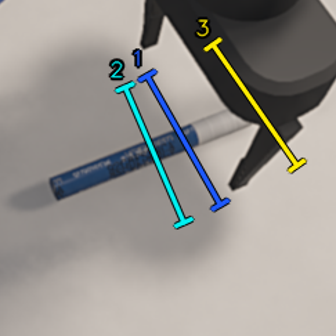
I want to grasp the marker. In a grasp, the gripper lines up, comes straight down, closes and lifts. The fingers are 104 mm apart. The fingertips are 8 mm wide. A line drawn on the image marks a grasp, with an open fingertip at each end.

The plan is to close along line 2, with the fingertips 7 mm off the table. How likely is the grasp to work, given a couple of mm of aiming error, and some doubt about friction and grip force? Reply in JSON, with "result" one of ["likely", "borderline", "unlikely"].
{"result": "likely"}
